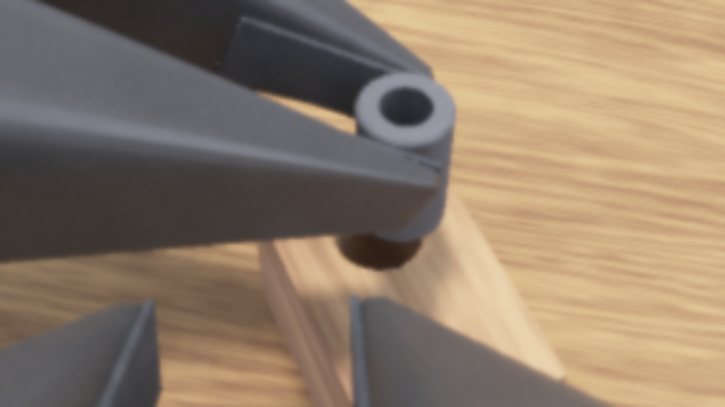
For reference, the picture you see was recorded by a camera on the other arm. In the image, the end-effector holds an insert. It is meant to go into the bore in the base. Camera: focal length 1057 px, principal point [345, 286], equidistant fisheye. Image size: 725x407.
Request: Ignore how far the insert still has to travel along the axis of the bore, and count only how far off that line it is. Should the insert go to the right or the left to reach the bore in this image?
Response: The left

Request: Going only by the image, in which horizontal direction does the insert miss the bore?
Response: Rightward

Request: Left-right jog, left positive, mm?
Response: 3 mm
